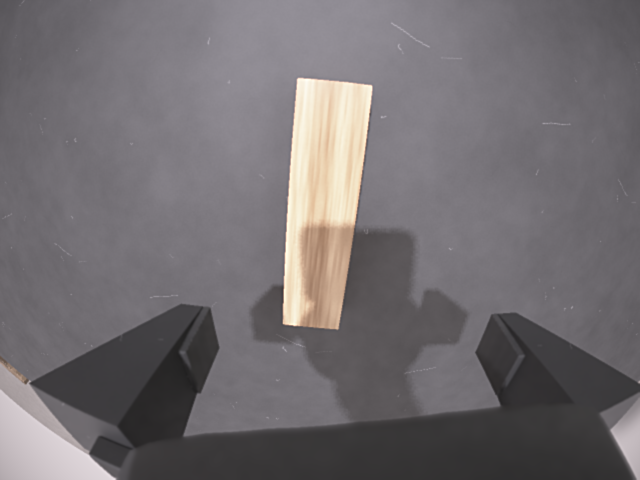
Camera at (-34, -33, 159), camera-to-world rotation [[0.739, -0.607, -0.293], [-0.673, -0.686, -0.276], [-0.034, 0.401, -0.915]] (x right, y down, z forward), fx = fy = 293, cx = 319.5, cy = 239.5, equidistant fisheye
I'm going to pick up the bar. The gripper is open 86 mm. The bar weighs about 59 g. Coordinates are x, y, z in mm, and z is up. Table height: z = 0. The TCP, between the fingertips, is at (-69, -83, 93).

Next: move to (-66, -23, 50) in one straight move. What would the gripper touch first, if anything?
Nothing
